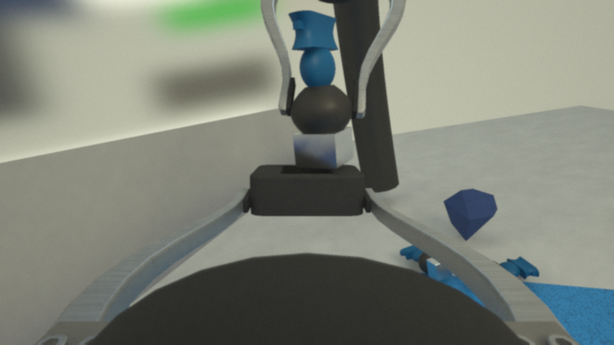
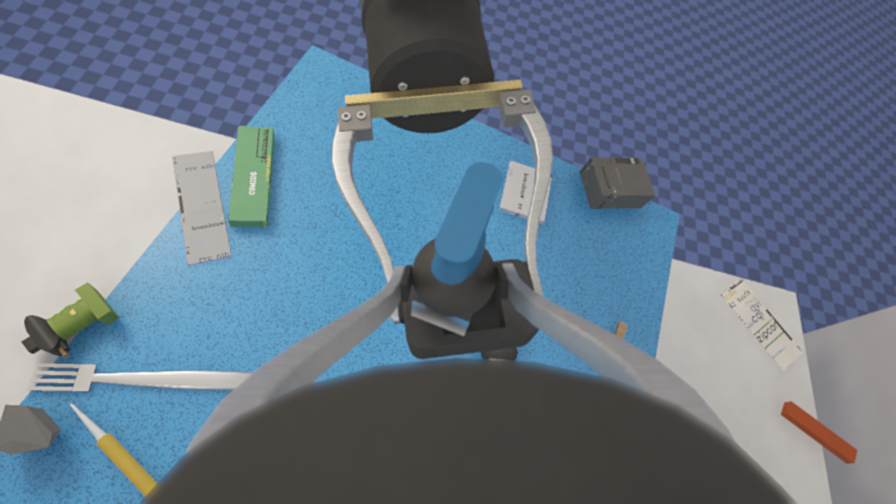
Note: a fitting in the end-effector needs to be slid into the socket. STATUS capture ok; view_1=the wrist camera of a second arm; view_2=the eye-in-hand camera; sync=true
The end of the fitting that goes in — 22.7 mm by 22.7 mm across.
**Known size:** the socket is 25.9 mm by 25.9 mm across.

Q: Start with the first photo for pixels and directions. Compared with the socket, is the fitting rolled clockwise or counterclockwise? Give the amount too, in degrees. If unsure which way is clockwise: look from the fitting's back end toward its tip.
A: Clockwise, 28°
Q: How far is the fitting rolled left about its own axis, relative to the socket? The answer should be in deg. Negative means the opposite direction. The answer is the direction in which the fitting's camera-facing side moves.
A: 28
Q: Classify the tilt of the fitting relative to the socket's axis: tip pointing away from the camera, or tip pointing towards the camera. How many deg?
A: Away, 6°
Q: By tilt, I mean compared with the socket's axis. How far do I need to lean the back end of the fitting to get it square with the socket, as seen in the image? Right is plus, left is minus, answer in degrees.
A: 5°
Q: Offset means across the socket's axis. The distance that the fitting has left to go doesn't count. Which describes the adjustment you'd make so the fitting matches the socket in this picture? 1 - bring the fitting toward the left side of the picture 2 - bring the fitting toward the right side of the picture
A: 1
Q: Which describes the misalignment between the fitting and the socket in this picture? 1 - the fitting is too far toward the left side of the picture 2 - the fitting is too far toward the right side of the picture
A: 2
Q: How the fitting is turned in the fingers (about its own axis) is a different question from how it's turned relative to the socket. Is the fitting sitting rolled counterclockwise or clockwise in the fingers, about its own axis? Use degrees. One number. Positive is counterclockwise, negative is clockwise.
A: -21
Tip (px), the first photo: [325, 162]
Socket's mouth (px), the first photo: [306, 169]
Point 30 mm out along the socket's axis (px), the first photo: [306, 111]
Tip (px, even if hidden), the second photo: [447, 302]
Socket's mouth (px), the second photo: [470, 301]
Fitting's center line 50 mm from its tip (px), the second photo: [461, 243]
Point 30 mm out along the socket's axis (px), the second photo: [475, 277]
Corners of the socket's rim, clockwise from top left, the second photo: [436, 275], [495, 268], [505, 327], [443, 335]
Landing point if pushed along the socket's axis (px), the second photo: [446, 304]
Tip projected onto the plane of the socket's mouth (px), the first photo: [325, 169]
